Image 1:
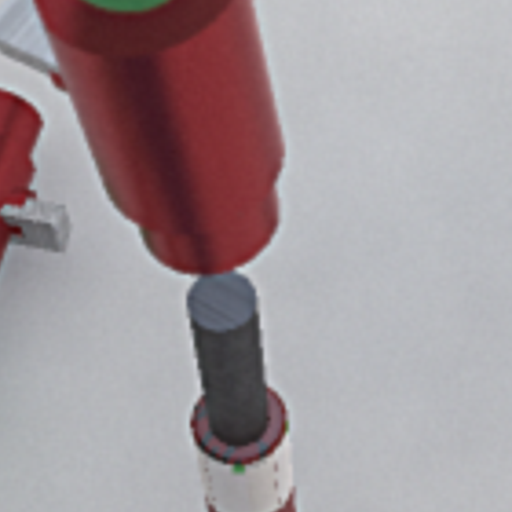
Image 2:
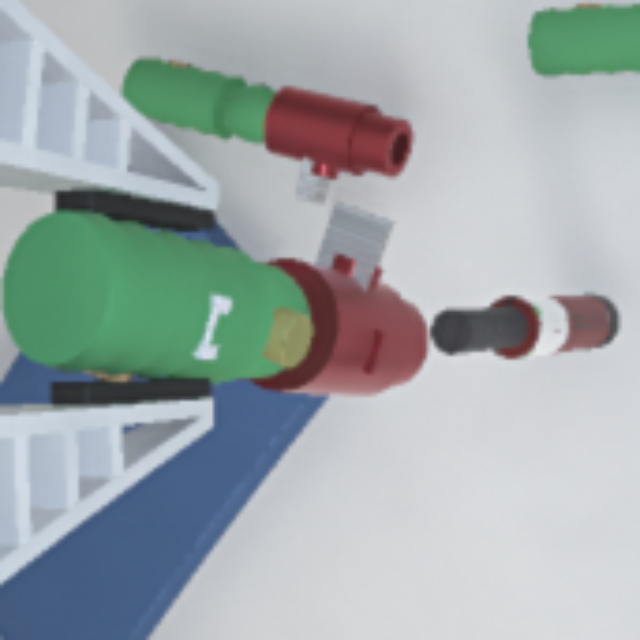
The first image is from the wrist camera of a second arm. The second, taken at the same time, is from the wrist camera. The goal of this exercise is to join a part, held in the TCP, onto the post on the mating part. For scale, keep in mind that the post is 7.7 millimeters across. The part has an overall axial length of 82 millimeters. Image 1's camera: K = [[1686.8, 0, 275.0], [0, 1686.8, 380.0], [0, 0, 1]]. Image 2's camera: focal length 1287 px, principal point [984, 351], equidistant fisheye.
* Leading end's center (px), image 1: [210, 217]
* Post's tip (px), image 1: [221, 299]
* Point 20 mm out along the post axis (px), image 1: [207, 196]
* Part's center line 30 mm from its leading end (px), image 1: [147, 8]
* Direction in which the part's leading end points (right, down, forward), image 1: [0.14, 0.49, 0.86]
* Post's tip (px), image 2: [450, 331]
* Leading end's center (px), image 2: [389, 341]
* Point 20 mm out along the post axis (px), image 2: [401, 335]
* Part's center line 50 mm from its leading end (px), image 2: [218, 314]
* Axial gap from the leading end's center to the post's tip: 19.9 mm
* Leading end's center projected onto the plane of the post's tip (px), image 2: [439, 337]
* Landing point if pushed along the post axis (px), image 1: [224, 318]

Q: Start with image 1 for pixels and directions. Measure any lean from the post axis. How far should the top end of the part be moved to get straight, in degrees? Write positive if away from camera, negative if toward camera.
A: -3°

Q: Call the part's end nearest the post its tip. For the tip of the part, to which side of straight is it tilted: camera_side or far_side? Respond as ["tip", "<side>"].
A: ["tip", "camera_side"]

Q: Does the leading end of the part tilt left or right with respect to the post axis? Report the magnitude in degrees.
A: Right, 5°

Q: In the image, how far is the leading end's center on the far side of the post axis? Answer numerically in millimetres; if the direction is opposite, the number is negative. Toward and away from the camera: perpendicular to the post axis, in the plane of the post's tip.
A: -2.4

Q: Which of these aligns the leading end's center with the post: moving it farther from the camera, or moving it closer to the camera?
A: Farther

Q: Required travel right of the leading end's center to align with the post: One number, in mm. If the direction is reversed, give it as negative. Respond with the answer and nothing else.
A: 0.0

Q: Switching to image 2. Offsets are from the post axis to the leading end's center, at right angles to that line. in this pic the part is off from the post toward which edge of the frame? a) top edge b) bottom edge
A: b

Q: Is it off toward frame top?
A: No
